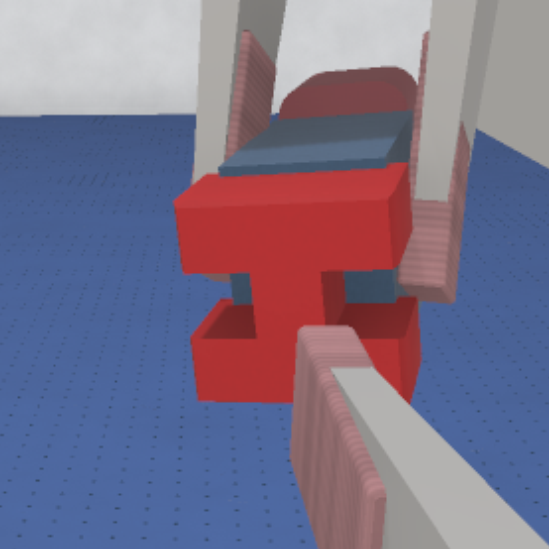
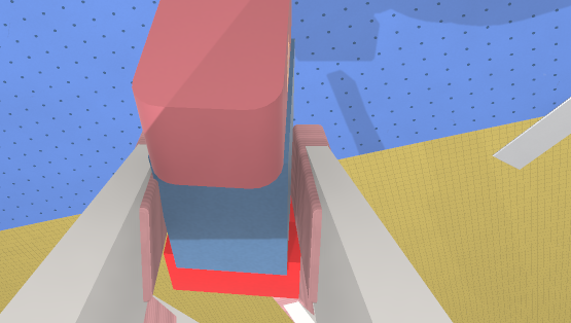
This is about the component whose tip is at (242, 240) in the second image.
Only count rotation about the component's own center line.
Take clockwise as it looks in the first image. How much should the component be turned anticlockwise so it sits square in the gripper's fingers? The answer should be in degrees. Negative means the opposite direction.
-5.6

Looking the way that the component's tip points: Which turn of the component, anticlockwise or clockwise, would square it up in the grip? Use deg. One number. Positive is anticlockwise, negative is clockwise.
+5.6
